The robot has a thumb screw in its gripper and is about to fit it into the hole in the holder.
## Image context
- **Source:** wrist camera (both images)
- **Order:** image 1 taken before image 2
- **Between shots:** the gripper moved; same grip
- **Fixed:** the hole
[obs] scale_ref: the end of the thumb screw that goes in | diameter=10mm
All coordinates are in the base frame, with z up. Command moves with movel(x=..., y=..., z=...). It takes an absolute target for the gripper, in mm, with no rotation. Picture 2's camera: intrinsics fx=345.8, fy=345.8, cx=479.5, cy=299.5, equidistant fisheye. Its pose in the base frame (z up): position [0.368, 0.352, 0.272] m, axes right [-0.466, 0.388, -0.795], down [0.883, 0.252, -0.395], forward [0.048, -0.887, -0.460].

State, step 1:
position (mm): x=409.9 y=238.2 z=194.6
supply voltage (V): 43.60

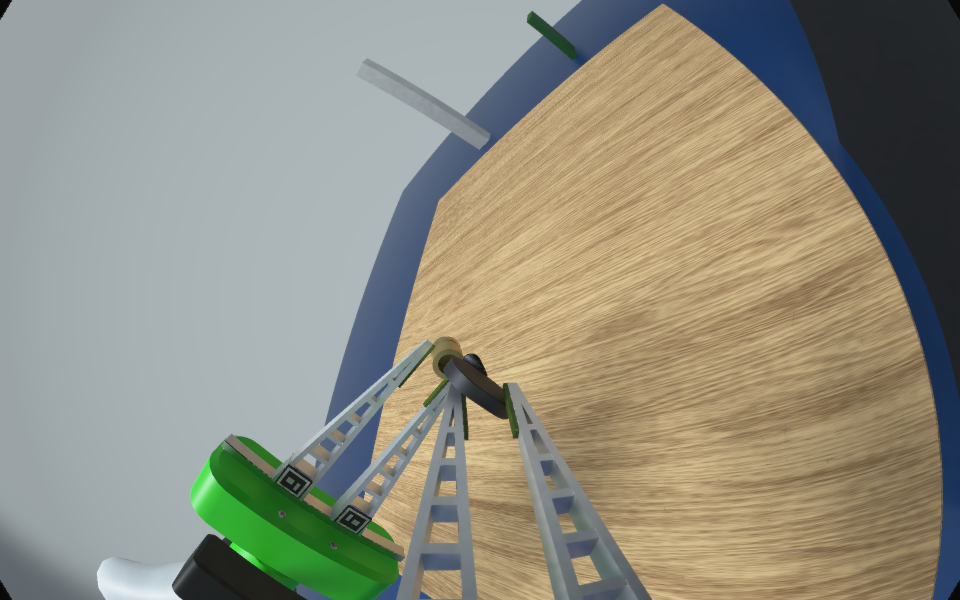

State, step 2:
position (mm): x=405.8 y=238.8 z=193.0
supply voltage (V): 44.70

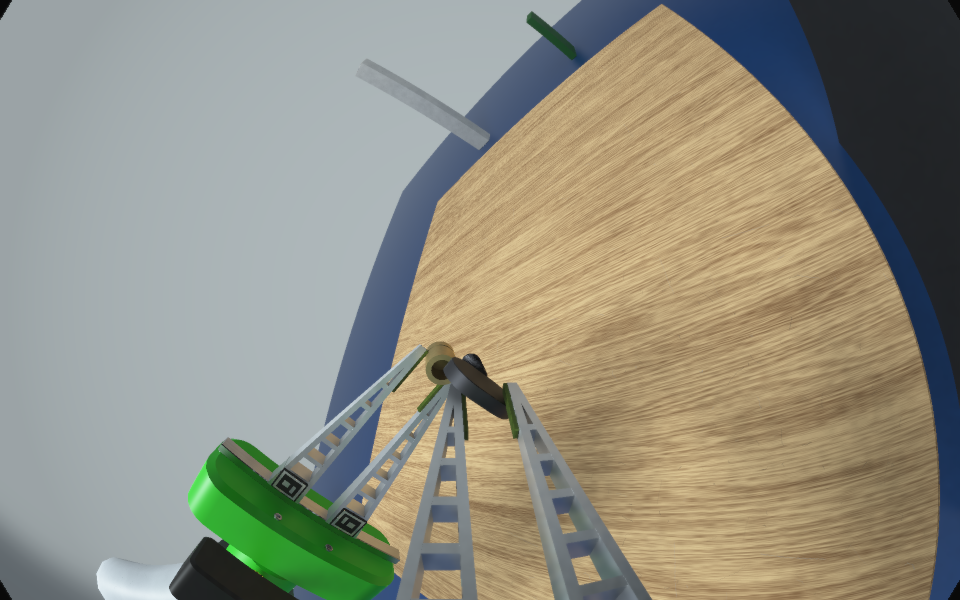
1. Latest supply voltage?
44.70 V
